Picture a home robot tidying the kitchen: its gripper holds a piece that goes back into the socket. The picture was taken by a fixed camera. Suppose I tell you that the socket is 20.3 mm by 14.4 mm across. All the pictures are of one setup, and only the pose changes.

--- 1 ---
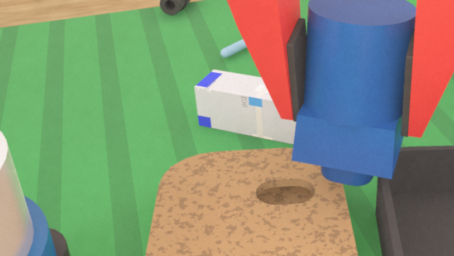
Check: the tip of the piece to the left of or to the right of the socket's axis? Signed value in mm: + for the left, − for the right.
-21
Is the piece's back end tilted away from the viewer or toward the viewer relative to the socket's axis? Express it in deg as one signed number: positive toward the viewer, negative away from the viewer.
0
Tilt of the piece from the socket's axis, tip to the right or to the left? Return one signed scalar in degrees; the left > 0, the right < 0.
3
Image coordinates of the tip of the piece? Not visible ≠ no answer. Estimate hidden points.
(346, 174)
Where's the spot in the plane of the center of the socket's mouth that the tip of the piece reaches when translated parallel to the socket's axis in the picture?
(346, 186)
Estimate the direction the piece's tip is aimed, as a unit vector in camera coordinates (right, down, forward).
[-0.01, 0.84, 0.54]

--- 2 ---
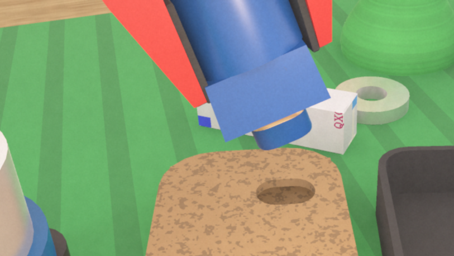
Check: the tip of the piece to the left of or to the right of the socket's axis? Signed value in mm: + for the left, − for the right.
-1
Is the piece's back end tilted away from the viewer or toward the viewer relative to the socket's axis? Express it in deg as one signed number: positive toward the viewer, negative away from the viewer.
-10
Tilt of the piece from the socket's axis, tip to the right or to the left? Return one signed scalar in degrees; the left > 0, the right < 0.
-19
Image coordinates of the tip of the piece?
(285, 137)
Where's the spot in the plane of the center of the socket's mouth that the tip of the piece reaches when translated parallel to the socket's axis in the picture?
(288, 209)
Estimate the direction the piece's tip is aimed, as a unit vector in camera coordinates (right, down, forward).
[0.37, 0.85, 0.36]

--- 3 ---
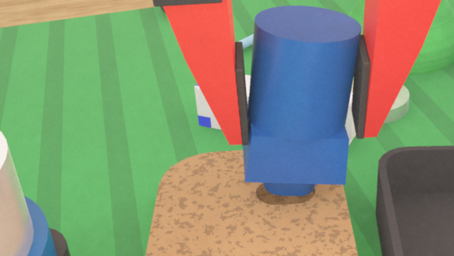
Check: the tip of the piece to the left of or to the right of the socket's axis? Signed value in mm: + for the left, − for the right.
-1
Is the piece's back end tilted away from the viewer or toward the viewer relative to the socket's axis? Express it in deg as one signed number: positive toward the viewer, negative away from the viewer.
0
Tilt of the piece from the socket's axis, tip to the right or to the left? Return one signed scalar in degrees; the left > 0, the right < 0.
7
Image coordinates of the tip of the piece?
(288, 185)
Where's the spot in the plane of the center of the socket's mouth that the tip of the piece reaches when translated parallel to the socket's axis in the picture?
(288, 188)
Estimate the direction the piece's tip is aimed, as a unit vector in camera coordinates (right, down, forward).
[-0.08, 0.84, 0.54]

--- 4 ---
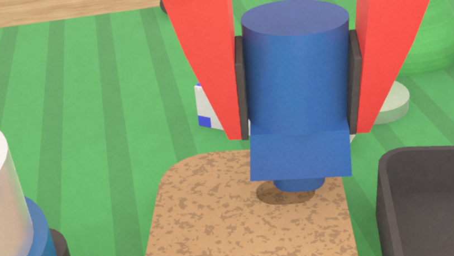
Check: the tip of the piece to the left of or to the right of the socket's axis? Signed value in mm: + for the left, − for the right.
-5
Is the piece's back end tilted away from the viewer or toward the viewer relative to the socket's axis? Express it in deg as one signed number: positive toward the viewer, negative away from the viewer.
0
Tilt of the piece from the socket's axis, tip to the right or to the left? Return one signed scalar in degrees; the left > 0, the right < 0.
0
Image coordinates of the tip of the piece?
(299, 181)
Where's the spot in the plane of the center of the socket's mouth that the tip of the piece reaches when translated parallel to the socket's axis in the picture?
(299, 188)
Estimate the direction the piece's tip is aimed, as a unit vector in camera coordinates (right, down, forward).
[0.05, 0.84, 0.54]
